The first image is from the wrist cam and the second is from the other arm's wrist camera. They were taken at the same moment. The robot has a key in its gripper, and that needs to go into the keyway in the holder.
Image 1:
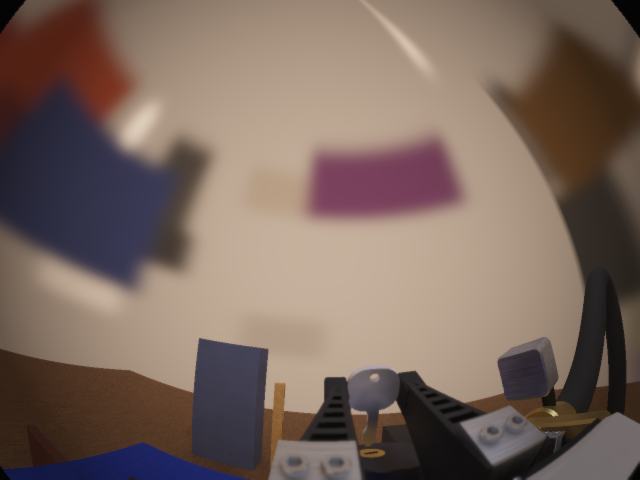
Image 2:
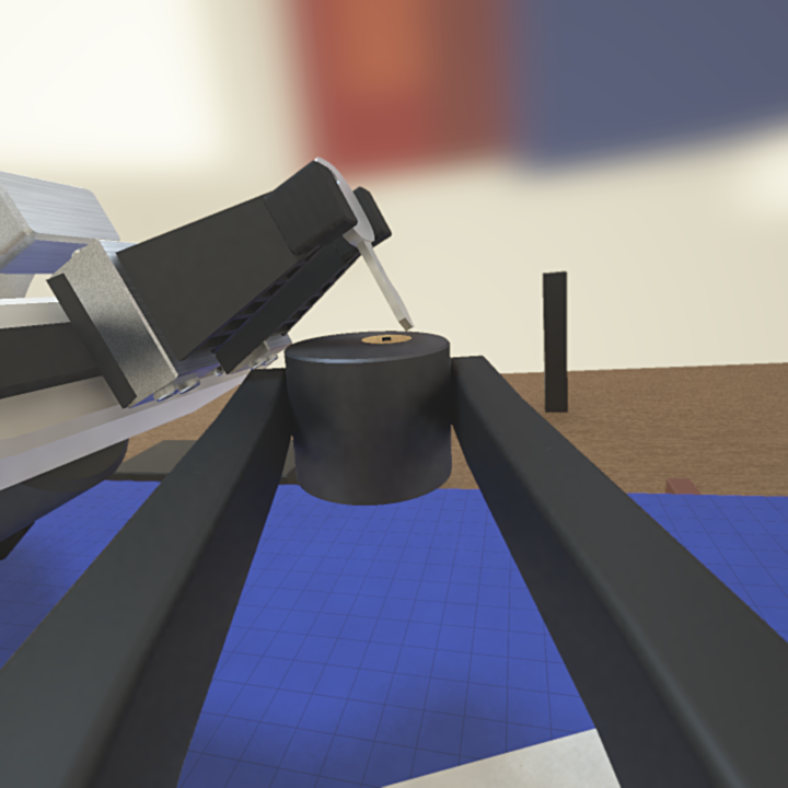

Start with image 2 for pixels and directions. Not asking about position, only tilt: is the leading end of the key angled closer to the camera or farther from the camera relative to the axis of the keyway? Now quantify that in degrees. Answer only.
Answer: closer, 10°

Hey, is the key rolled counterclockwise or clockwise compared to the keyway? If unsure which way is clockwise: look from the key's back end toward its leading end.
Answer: clockwise

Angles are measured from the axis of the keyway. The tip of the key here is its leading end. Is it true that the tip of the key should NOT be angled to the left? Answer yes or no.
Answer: no

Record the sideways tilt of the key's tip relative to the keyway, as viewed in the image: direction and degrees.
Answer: Right, 26°

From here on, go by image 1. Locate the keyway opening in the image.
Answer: x=371, y=452

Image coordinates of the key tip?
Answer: x=367, y=445

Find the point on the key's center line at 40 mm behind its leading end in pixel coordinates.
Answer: x=373, y=379

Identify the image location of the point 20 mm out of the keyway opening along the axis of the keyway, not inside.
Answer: x=373, y=414

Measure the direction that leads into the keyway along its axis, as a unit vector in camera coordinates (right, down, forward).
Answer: [-0.05, 0.88, -0.47]

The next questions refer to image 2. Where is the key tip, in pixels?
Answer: x=410, y=329

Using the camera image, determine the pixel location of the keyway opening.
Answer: x=386, y=339

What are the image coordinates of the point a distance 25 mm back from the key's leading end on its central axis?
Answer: x=361, y=240

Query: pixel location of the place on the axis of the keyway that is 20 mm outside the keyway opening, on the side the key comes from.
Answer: x=382, y=257

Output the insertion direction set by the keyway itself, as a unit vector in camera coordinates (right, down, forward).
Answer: [0.05, 0.96, 0.27]

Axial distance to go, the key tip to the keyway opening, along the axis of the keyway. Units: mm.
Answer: 2 mm

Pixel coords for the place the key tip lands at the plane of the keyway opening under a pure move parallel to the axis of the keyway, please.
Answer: x=410, y=338

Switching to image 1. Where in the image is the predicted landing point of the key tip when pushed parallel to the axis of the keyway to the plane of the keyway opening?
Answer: x=366, y=449
